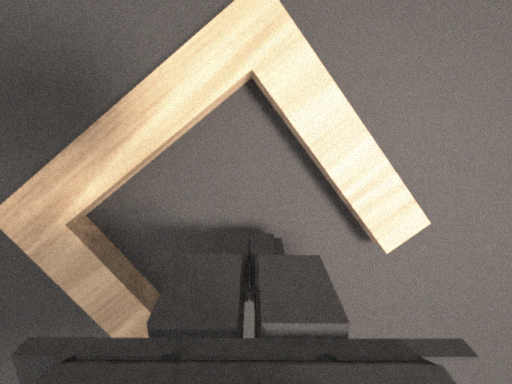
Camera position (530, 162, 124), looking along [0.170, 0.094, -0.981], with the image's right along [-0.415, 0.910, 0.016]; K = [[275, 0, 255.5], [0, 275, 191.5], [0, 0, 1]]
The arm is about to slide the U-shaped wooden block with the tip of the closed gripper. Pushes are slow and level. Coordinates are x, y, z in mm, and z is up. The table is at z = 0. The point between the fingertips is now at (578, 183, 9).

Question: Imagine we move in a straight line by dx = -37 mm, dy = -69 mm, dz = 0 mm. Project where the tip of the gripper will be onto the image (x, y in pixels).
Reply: (130, 110)

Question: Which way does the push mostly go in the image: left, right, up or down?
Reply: up

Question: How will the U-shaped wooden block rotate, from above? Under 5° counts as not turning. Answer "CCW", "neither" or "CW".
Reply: neither
